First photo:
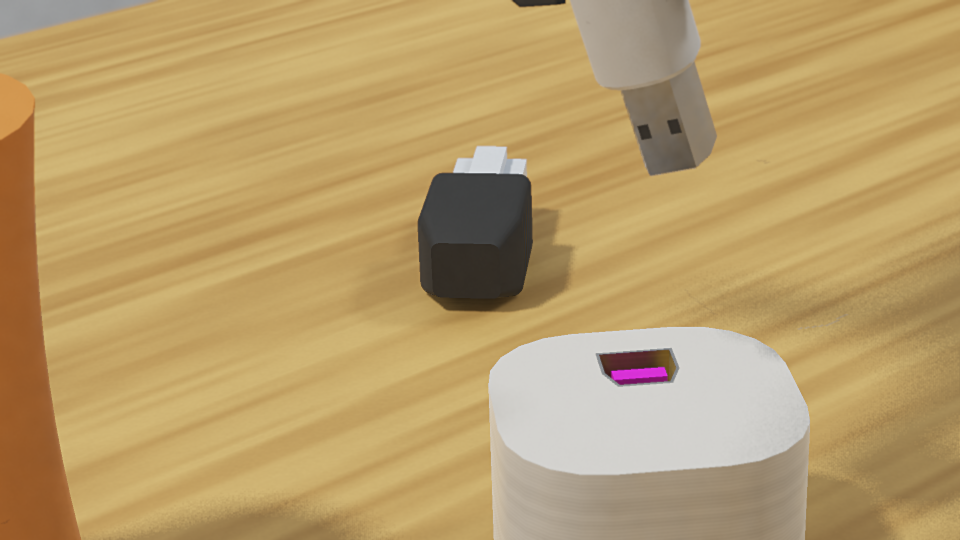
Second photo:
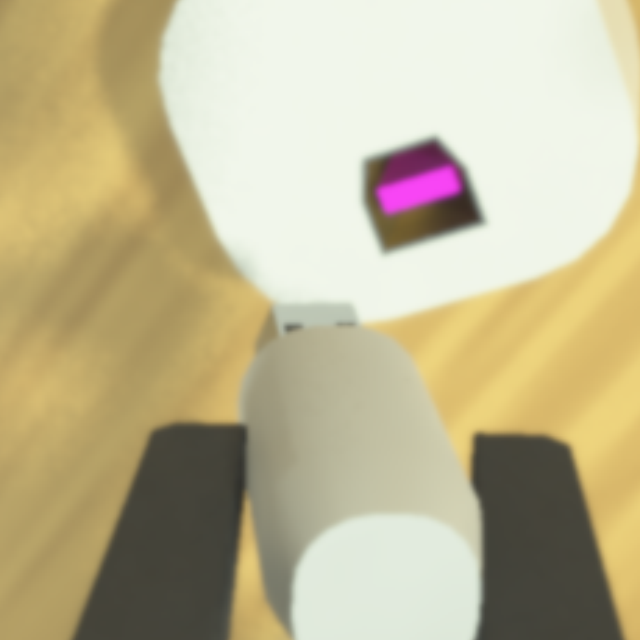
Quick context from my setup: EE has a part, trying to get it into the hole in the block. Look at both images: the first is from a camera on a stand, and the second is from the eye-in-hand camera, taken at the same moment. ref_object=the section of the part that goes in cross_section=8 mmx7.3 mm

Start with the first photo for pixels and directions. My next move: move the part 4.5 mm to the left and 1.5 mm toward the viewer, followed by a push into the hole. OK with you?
No. Tilt the part's tail end 17 degrees to the right and 3 degrees away from the viewer, pivoting on its tip. Twist it 22 degrees anticlockwise, as seen from its tail end. Then make that move, and guide it straight in.
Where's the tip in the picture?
(679, 158)
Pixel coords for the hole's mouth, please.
(639, 367)
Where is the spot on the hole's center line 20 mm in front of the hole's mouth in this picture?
(639, 215)
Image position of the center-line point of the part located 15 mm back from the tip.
(642, 41)
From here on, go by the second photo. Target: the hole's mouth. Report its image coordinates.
(416, 193)
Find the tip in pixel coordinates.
(311, 350)
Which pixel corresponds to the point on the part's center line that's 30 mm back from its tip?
(365, 533)
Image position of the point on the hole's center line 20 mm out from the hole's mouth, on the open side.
(382, 288)
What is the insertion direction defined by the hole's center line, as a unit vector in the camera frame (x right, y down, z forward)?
[0.23, -0.42, 0.88]
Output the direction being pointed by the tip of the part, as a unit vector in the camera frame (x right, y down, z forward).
[-0.04, -0.34, 0.94]
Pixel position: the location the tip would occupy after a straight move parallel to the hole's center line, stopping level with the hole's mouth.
(367, 217)
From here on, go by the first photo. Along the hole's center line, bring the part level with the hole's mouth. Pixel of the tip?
(676, 362)
